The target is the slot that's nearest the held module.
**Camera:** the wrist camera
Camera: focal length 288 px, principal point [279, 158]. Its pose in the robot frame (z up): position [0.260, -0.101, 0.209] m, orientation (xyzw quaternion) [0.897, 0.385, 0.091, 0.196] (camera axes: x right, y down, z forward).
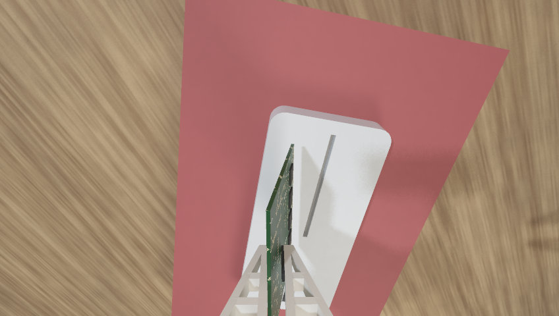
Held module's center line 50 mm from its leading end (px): [275, 264]
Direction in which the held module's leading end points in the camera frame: [0.18, -0.41, 0.90]
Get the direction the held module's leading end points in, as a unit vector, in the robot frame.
[0.14, 0.13, -0.98]
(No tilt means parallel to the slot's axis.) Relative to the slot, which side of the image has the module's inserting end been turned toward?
Right
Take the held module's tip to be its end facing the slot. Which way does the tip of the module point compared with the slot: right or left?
Right
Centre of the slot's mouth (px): [318, 190]
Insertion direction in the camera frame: [-0.01, -0.42, 0.91]
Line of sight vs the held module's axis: 34 degrees
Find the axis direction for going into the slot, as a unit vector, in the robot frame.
[0.00, 0.00, -1.00]
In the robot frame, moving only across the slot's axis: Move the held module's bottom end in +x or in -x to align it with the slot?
+x
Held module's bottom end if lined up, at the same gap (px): [321, 202]
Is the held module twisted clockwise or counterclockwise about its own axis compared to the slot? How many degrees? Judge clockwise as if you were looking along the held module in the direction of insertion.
Counterclockwise, 10 degrees
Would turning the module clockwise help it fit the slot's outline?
Yes.
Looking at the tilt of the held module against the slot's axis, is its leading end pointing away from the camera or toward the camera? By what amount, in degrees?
Away, 3 degrees
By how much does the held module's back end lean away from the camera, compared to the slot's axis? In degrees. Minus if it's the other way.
-3
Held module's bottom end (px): [291, 202]
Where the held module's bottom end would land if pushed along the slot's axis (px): [290, 189]
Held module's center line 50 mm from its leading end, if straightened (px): [296, 266]
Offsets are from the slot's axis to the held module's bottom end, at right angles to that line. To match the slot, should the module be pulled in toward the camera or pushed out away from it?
Pushed out
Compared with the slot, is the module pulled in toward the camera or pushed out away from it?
Pulled in
